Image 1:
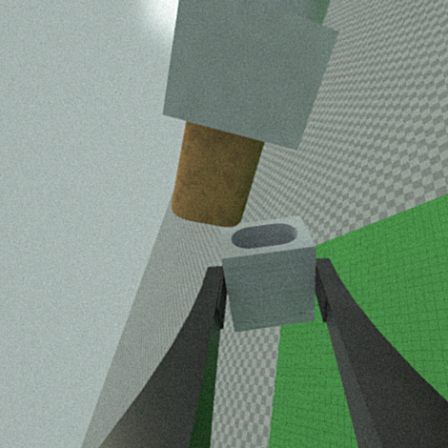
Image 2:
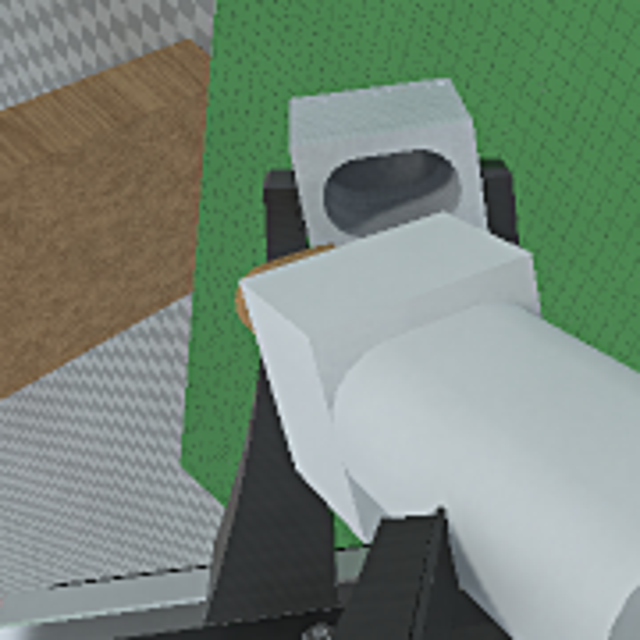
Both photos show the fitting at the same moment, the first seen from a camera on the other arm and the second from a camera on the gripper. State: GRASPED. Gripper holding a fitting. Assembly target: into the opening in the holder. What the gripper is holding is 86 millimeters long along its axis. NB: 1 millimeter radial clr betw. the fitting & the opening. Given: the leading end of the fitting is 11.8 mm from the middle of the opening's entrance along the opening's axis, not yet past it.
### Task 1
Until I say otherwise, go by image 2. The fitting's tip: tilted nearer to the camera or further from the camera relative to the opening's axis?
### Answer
further

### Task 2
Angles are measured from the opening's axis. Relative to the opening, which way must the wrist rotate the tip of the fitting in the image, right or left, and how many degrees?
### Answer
Right, 21 degrees

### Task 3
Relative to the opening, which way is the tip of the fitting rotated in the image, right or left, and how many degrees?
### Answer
Left, 21 degrees

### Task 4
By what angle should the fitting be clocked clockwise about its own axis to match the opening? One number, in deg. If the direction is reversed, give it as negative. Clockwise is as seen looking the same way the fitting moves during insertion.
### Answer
2

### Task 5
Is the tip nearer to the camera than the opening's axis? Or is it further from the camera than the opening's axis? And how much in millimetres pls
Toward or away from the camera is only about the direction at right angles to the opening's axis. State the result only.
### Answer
further, 7.5 mm

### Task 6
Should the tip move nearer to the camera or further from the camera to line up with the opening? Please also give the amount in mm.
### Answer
nearer, 7.5 mm

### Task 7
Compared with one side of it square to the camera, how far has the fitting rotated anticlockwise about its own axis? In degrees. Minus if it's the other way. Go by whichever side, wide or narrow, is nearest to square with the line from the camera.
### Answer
-35
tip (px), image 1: (206, 215)
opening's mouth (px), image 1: (264, 235)
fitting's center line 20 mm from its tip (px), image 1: (226, 131)
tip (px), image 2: (298, 287)
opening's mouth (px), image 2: (393, 194)
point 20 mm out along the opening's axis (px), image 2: (405, 245)
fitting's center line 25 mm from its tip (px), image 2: (380, 348)
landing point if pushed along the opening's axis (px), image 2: (298, 254)
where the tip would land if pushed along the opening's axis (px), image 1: (214, 255)

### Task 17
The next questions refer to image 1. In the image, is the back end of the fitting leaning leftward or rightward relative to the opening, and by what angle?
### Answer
Rightward, 21°

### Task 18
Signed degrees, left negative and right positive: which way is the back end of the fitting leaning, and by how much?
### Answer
+21°
